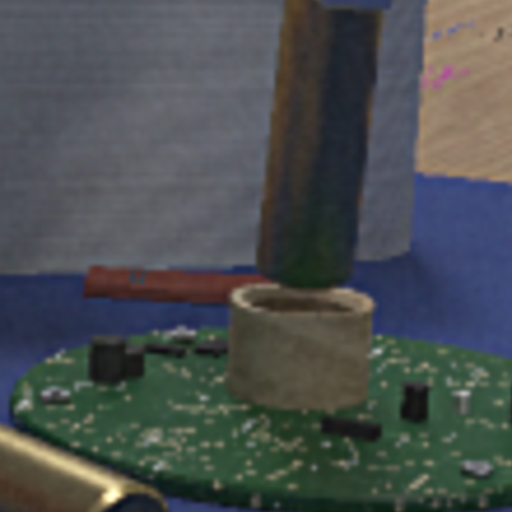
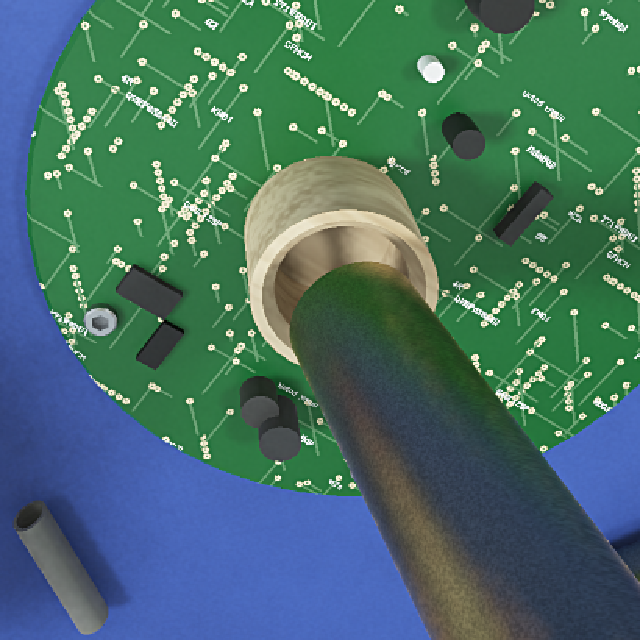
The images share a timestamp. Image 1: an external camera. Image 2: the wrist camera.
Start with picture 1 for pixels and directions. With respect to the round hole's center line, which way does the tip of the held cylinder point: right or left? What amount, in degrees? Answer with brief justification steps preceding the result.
Tip at [303, 272]
30 mm back along its center line: [321, 118]
If it were straight, that would be at [314, 108]
The difference has a component of 7.4 px right
At about 5.62 px/mm, that's 7.4 / 5.62 = 1.3 mm
Its rear end leans asin(1.3 / 30) = 2° that way, so its tip points left
So: 2° left
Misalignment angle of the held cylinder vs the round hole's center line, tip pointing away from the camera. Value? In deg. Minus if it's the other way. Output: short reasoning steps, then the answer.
If it were straight, the held cylinder would be seen about 77° from end-on
It's seen about 66° from end-on
Its rear end leans 77 - 66 = 11° toward the camera, so its tip points away from the camera
So: 11
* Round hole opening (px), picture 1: [302, 300]
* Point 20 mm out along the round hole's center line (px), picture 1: [309, 191]
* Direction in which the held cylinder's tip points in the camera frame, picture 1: [-0.12, 0.94, 0.32]
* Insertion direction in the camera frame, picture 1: [-0.07, 0.99, 0.13]
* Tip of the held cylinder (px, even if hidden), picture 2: [352, 317]
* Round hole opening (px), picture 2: [344, 294]
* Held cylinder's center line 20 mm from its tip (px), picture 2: [416, 423]
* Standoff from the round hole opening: 5.2 mm
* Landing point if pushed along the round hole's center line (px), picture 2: [346, 295]
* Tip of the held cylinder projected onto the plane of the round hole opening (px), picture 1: [302, 300]
